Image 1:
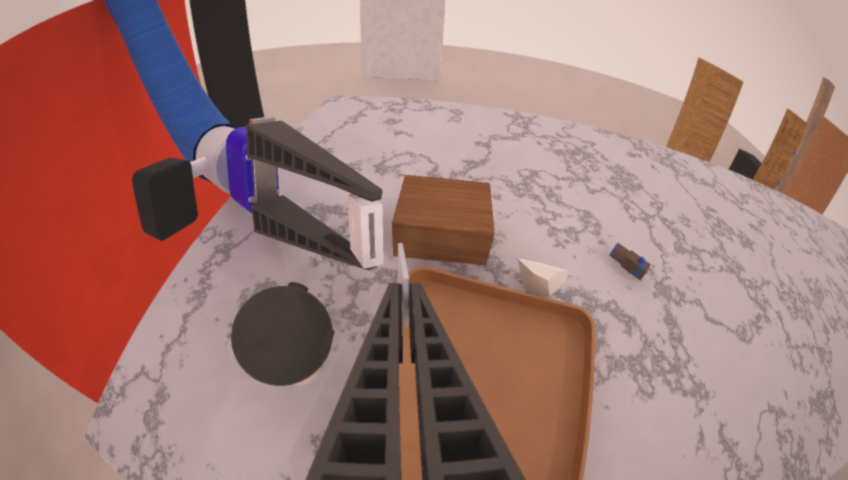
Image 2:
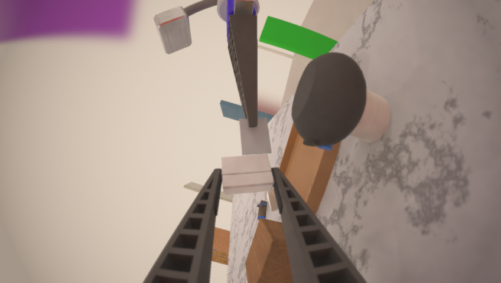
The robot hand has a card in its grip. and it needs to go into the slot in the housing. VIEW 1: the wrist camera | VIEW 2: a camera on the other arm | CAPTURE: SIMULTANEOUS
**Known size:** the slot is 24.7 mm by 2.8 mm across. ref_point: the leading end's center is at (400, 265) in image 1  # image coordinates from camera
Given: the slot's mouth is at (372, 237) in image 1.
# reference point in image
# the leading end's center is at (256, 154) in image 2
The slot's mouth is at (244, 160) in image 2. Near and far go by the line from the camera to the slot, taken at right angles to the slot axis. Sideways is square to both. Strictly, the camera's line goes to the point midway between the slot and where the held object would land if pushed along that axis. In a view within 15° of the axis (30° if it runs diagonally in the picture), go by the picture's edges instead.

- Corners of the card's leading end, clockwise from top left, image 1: (397, 243), (402, 243), (402, 286), (397, 286)
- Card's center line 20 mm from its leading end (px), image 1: (403, 287)
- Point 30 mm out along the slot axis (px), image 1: (396, 263)
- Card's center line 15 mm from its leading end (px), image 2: (255, 136)
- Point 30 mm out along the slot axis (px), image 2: (240, 130)
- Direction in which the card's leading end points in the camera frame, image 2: [0.10, 0.93, -0.36]
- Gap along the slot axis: 11.9 mm
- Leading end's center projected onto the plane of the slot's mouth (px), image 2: (259, 166)
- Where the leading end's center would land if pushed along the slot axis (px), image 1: (390, 255)
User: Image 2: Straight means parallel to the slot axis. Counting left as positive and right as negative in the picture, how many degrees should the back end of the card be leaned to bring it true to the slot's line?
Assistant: 4°
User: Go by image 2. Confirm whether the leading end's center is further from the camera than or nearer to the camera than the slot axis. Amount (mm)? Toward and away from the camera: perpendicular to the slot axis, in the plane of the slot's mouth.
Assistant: 11.4 mm further
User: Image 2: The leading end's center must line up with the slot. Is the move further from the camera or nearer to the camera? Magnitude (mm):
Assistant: 11.4 mm nearer
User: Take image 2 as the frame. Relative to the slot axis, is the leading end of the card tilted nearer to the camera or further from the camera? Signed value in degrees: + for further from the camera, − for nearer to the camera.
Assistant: 19
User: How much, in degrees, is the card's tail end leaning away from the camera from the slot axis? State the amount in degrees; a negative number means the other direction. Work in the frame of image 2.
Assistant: -19
